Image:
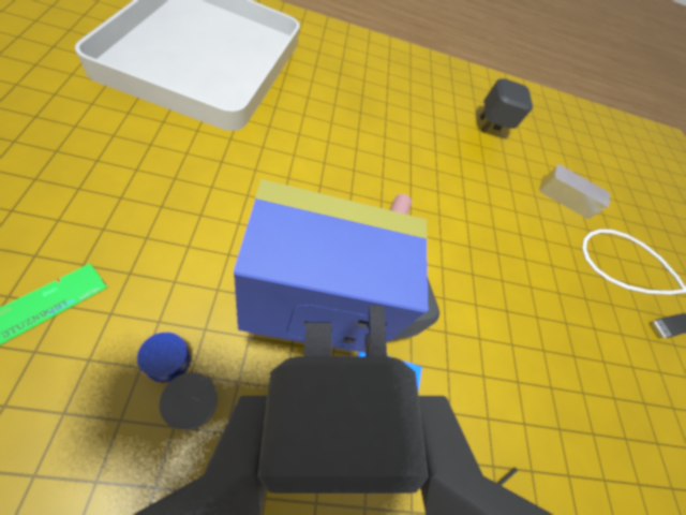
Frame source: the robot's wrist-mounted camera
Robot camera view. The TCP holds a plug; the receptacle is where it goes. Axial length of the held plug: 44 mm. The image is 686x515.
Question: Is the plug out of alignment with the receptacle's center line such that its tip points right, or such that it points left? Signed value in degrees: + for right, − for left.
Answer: -6

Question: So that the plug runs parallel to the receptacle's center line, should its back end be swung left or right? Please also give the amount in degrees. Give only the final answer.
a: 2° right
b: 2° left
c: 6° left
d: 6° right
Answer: c

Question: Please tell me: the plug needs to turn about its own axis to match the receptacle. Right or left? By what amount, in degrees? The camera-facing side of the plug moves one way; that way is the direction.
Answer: 14° right

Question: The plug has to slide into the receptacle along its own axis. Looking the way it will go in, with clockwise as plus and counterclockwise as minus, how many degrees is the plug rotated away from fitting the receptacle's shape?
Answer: -14°

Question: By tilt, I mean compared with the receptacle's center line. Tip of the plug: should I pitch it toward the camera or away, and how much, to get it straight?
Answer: Toward, 3°

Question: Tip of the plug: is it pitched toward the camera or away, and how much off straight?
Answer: Away, 3°

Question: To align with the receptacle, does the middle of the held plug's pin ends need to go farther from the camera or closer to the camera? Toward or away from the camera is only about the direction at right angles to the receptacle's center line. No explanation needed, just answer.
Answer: Farther

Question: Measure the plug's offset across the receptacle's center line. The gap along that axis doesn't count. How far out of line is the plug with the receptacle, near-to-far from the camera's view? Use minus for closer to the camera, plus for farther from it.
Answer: -29.0 mm

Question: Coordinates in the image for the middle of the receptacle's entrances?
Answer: (333, 328)

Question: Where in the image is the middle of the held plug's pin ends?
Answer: (342, 323)

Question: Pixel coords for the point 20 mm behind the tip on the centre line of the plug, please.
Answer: (342, 389)

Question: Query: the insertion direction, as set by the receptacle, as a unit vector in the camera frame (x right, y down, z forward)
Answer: [0.10, -0.85, 0.51]

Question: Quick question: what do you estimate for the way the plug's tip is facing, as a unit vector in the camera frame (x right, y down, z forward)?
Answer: [0.00, -0.83, 0.56]

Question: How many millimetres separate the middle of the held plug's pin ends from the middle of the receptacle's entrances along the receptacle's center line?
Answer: 8.1 mm

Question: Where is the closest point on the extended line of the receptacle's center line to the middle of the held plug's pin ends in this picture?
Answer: (330, 348)

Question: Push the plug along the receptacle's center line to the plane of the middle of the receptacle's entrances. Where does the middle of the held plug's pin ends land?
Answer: (345, 300)
